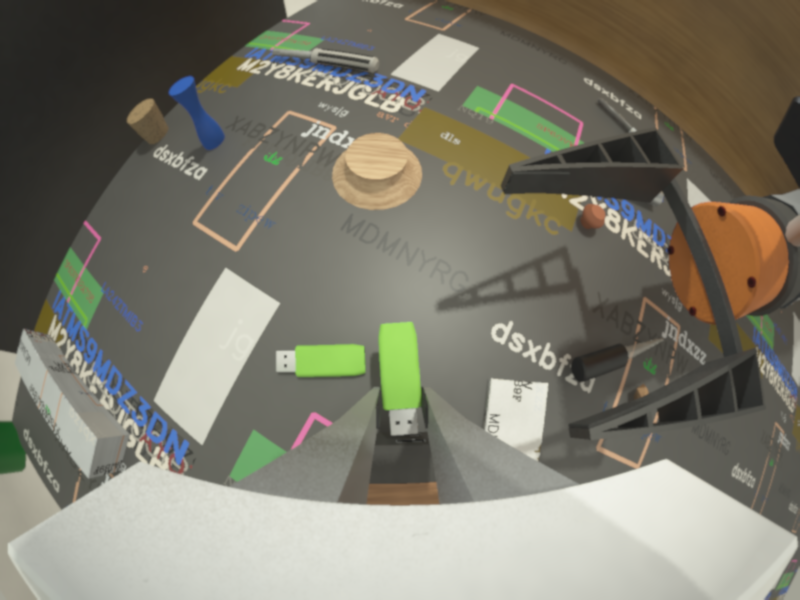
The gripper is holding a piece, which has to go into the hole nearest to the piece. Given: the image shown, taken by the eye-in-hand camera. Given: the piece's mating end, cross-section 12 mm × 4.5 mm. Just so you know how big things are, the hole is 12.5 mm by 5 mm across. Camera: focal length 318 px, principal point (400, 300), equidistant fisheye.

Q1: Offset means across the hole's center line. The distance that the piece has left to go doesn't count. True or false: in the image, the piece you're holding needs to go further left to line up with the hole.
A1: False
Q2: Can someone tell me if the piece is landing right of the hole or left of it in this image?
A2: It's landing left of it.
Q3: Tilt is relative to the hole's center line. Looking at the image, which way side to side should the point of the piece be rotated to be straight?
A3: Left
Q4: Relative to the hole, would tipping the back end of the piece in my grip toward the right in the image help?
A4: Yes
